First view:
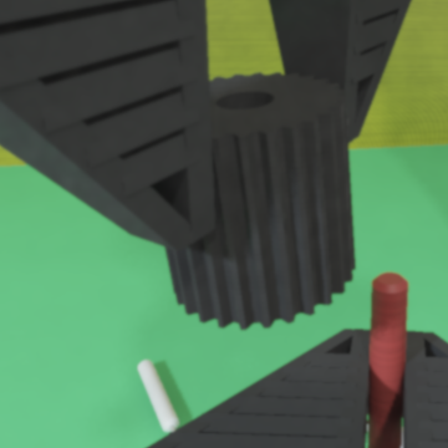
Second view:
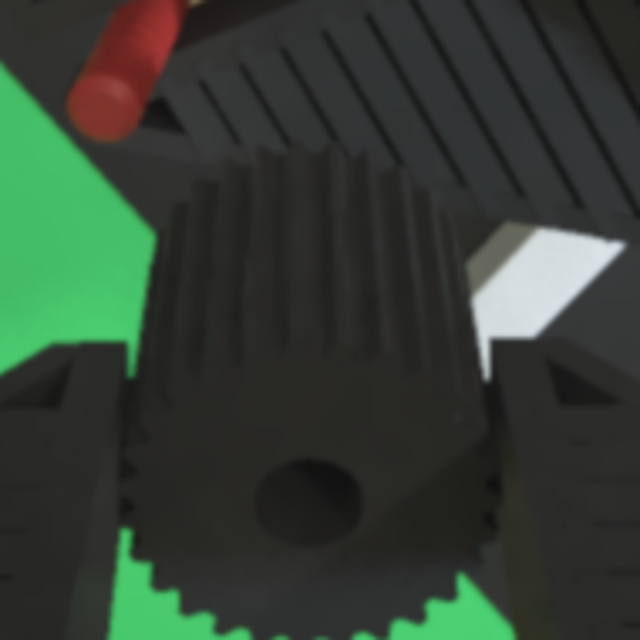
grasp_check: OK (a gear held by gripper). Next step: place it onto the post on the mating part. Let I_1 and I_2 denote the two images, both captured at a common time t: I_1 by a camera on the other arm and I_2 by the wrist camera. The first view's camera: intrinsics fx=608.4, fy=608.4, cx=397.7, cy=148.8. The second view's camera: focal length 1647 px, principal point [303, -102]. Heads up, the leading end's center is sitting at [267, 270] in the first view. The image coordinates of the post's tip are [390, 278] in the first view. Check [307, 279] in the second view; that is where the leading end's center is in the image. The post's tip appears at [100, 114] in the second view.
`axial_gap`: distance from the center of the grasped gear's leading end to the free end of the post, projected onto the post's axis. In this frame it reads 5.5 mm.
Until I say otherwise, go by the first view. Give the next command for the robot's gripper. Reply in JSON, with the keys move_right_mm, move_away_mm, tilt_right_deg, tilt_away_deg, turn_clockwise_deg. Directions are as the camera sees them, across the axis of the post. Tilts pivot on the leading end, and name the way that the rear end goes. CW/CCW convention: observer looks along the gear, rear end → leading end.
{"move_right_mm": 15.8, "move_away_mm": 7.5, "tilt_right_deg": 4, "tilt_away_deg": 6, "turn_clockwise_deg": 0}
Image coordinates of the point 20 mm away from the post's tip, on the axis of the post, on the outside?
[395, 138]
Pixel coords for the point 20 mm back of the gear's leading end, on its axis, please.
[247, 114]
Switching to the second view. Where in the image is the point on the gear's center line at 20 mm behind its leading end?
[309, 482]
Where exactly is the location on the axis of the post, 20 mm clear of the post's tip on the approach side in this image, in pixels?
[21, 277]
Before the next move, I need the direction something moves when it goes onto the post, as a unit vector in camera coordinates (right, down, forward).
[0.12, -0.35, 0.93]
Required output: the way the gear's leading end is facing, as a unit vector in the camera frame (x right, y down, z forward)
[0.00, -0.35, 0.94]
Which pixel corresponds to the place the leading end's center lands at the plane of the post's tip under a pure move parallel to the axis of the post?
[316, 235]
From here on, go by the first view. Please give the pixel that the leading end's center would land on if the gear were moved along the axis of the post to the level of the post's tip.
[268, 310]
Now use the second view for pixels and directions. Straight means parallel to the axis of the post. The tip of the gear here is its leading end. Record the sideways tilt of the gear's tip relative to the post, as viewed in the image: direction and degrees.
Left, 7°
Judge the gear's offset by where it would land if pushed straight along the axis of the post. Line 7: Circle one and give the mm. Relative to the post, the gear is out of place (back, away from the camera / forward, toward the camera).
Back, away from the camera, 3.7 mm
